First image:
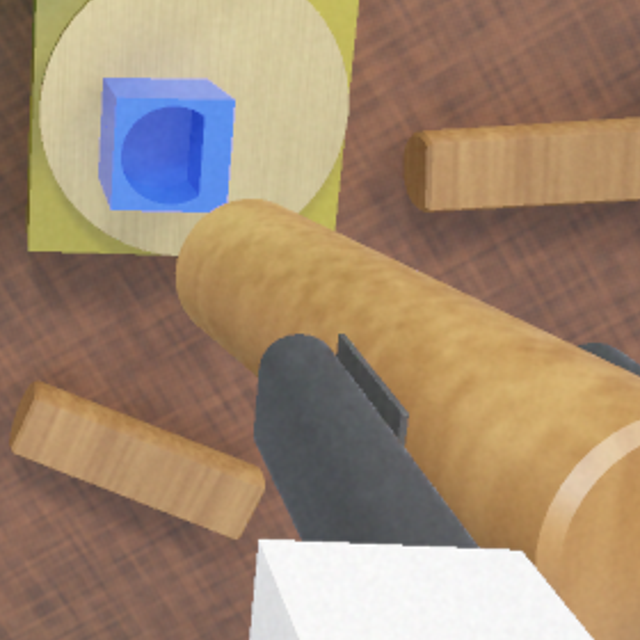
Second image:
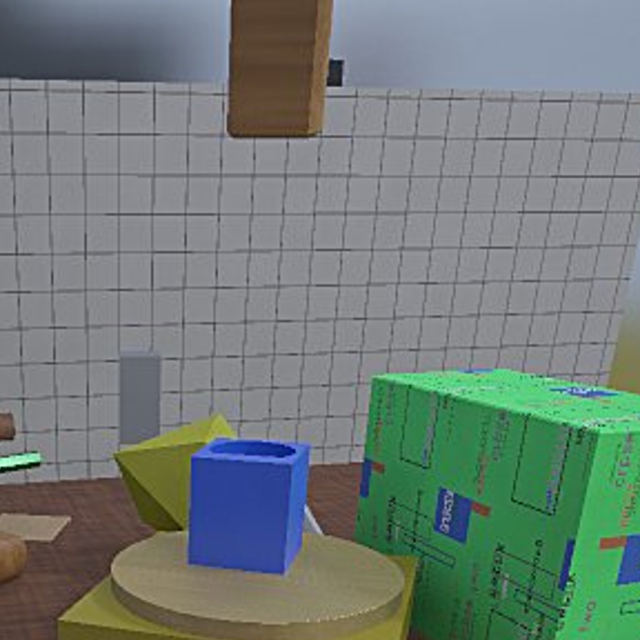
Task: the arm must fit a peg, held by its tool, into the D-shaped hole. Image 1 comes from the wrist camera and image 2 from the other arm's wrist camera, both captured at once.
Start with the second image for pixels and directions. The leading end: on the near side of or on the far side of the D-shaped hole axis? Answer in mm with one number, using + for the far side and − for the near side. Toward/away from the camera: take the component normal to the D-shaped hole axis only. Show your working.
The second image: leading end at (273, 134), D-shaped hole at (252, 449)
The first image: leading end at (241, 267), D-shaped hole at (172, 155)
Let g be the gap along the axis, d the offset away from the second image's camera, and s the offset to the right in the second image
s ≈ 0.6 mm
In the second image it looks 78.8 mm out along the axis: 0.98 g + 0.21 d = 78.8
In the first image it looks -1.7 mm across the axis (right is positive): -0.9 d + 0.44 s = -1.7
Solving: g = 79.9 mm, d = 2.2 mm
Answer: 2.2
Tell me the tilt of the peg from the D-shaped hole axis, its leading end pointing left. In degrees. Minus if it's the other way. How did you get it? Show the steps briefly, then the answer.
Leading end at (273, 134)
20 mm back along its center line: (279, 41)
If it were straight, that would be at (279, 41)
The difference has a component of 0.2 px left
At about 4.14 px/mm, that's 0.2 / 4.14 = 0.0 mm
Its tail end leans asin(0.0 / 20) = 0° that way
Answer: 0
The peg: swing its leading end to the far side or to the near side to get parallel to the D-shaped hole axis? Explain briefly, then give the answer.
If it were straight, the peg would be seen about 95° from end-on
It's seen about 82° from end-on
Its tail end leans 95 - 82 = 13° to the near side, so its leading end points to the far side
Answer: Near side
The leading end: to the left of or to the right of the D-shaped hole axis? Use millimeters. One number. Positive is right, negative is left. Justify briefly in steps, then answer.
Leading end at (273, 134), D-shaped hole at (252, 449)
Gap along the axis ≈ 80.1 mm
Pushed straight in, it lands at (254, 448)
Its miss has a component of 2.2 px right
Scale that way ≈ 3.46 px/mm
Offset = 2.2 / 3.46 = 0.6 mm
Answer: 0.6
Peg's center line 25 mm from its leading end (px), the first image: (324, 321)
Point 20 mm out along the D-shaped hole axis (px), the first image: (187, 176)
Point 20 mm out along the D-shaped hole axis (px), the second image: (256, 378)
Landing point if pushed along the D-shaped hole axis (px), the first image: (162, 155)
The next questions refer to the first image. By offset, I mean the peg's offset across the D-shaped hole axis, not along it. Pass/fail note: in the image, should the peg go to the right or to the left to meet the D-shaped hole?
To the right
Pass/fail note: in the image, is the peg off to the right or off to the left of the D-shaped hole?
Off to the left
